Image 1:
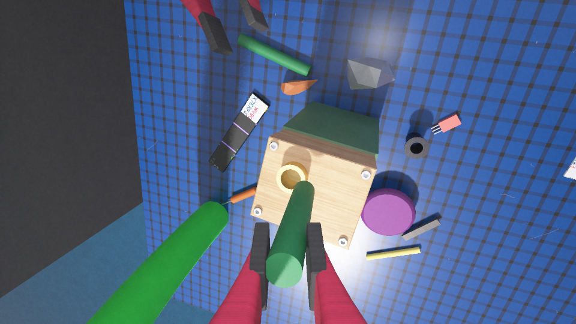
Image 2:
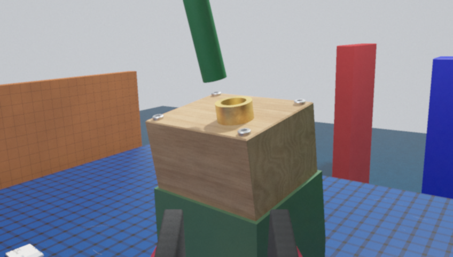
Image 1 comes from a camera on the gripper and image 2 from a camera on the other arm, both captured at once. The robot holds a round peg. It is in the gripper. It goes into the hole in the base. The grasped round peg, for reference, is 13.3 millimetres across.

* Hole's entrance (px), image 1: [290, 179]
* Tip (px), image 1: [304, 190]
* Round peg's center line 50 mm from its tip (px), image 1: [295, 224]
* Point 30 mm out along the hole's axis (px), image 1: [278, 193]
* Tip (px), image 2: [214, 79]
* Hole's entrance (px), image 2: [233, 101]
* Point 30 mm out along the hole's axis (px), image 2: [226, 44]
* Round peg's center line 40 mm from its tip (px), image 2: [196, 3]
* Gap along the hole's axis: 11.1 mm
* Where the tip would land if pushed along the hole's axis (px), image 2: [217, 99]
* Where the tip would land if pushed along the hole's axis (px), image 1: [307, 185]
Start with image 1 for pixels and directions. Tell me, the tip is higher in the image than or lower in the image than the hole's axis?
Lower
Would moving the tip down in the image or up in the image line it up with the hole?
Up
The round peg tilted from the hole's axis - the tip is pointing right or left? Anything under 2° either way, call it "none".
Left
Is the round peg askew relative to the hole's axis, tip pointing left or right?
Left
